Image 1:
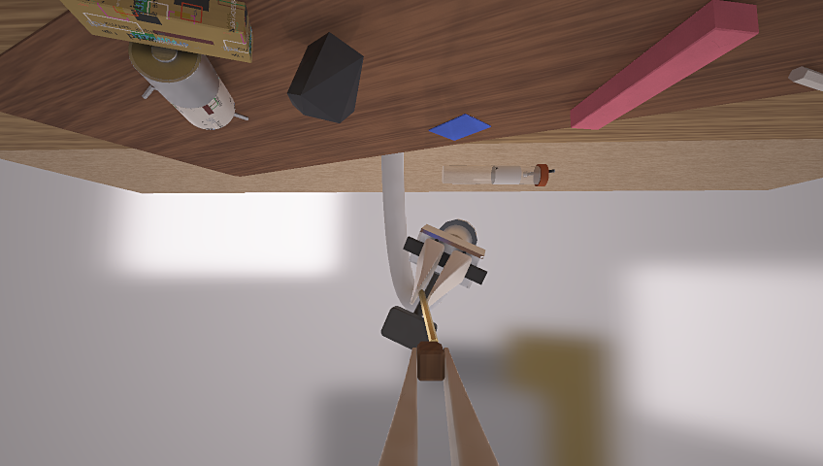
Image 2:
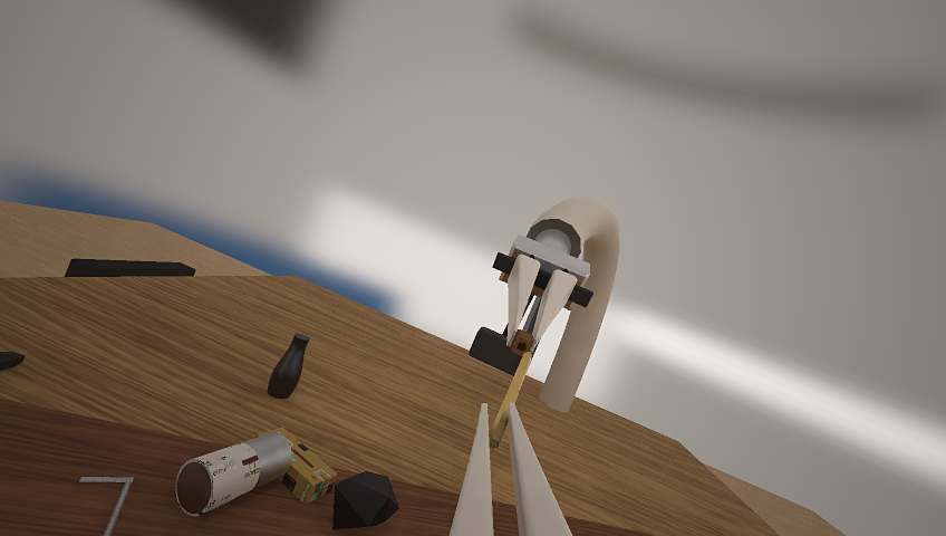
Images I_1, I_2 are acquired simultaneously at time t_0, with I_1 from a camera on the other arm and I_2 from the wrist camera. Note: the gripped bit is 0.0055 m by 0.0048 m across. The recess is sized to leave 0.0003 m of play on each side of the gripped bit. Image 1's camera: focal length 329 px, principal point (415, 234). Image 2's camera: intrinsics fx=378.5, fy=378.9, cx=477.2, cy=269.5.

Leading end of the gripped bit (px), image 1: (434, 342)
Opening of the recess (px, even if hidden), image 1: (429, 351)
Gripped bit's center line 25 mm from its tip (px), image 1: (429, 323)
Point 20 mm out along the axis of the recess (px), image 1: (427, 342)
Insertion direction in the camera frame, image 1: [0.00, -0.08, -1.00]
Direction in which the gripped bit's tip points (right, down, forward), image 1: [0.08, 0.20, -0.98]
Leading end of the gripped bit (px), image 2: (527, 355)
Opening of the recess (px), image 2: (521, 346)
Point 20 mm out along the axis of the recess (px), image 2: (521, 352)
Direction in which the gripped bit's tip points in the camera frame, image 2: [0.29, -0.21, 0.93]
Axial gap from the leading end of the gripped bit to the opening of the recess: 21.1 mm
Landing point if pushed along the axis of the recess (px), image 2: (527, 349)
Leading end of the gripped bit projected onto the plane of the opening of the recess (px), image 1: (436, 352)
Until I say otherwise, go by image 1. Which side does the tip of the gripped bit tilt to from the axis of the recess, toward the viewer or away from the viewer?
Away
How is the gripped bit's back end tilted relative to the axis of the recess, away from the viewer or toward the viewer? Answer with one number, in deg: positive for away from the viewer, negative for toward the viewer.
-17
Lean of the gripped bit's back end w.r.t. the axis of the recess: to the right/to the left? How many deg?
1° left
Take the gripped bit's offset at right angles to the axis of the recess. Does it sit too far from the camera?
Yes.
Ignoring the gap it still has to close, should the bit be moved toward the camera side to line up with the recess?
Yes
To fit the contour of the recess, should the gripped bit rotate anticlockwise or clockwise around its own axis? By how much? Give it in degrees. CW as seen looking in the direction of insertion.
21° clockwise
